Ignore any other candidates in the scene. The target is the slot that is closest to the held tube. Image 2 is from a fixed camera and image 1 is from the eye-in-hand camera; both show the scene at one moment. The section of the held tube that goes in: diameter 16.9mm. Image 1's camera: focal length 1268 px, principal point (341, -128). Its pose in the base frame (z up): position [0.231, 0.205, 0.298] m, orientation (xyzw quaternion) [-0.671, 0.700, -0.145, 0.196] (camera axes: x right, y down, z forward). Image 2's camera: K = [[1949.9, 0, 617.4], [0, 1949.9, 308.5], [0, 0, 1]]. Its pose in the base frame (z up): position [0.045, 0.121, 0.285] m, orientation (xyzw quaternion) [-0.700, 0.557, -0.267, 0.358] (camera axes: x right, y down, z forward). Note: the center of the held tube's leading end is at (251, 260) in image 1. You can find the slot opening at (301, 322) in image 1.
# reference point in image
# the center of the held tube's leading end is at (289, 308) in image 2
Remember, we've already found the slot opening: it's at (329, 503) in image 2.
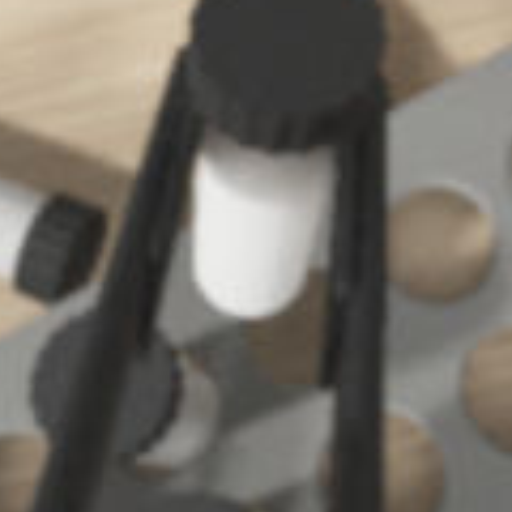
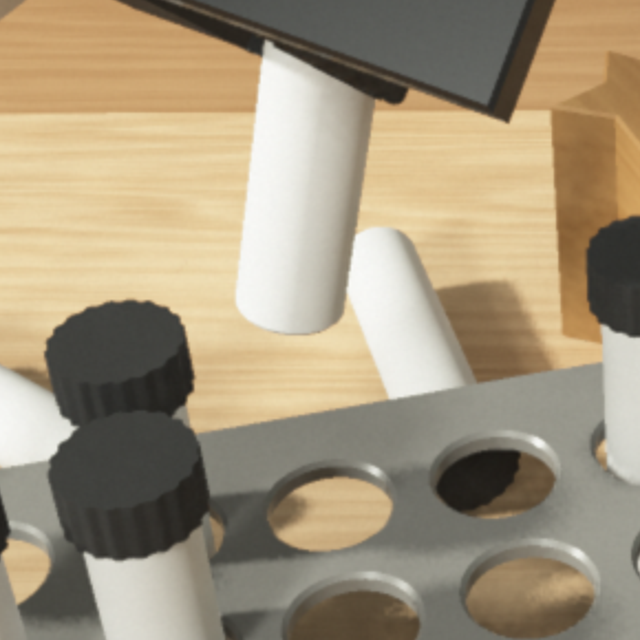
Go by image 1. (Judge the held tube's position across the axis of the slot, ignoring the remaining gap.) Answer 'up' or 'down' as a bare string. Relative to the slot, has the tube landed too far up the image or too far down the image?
up

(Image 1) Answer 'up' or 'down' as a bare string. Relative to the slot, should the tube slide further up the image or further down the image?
down

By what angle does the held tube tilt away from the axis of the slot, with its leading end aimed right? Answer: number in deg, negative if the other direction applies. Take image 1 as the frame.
-11

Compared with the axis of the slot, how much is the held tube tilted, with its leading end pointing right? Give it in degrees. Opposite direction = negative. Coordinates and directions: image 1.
-11

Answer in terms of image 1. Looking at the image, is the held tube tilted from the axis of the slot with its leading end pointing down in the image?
yes

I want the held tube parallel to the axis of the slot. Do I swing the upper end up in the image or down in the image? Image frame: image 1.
down
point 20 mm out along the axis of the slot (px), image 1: (287, 303)
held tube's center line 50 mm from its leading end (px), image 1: (274, 117)
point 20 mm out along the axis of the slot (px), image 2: (315, 411)
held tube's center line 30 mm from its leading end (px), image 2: (311, 139)
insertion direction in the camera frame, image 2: [0.02, 0.80, 0.60]
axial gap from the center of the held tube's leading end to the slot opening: 37.4 mm
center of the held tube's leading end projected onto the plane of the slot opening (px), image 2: (317, 486)
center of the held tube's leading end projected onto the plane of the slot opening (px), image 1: (281, 301)
